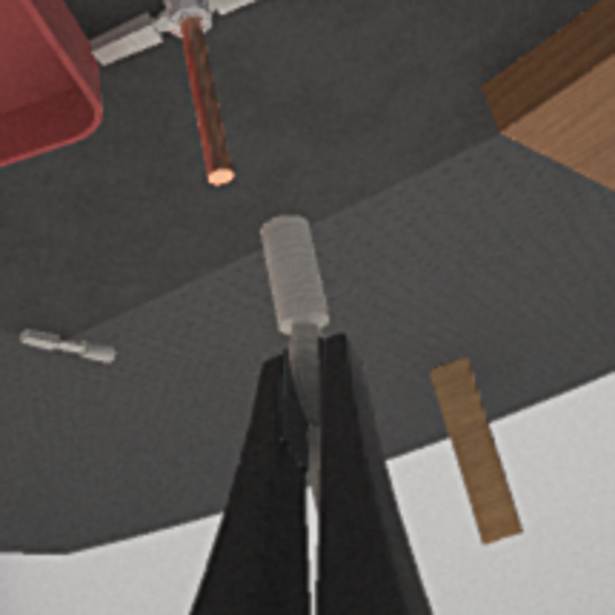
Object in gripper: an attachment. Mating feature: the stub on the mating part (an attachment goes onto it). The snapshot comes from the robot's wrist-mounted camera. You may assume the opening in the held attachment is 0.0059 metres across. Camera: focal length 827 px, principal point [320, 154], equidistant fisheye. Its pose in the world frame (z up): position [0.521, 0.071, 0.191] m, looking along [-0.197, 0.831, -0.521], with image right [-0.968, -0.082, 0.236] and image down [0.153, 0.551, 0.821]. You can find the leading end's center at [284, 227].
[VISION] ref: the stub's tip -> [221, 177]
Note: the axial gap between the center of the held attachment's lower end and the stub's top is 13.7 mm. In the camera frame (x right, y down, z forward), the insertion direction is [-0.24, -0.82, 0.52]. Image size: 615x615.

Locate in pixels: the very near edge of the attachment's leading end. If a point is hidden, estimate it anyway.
[282, 215]
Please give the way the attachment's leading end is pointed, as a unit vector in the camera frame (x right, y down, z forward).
[-0.20, -0.81, 0.56]
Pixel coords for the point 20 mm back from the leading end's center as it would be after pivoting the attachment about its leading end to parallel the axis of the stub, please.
[305, 312]
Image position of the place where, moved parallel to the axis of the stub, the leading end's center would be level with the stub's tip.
[270, 173]
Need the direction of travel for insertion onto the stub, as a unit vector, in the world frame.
[0.00, 0.00, -1.00]
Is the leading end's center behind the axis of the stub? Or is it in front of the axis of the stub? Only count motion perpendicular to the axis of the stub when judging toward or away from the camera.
behind
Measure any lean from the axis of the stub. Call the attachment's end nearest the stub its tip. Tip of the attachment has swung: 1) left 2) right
2
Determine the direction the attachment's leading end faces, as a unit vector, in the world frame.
[-0.04, 0.04, -1.00]
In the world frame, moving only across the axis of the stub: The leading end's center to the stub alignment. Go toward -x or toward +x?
+x
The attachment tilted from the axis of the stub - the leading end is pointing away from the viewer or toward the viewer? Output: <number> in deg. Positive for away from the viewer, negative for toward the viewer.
2
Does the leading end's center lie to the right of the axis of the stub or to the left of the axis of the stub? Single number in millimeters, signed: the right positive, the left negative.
11
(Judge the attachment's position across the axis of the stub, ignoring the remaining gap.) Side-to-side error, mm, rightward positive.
11 mm
